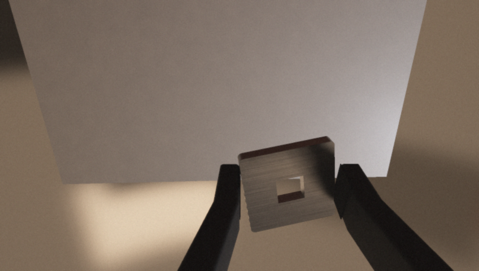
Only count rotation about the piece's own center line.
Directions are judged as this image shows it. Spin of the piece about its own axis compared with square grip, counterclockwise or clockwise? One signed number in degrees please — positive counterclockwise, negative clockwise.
9
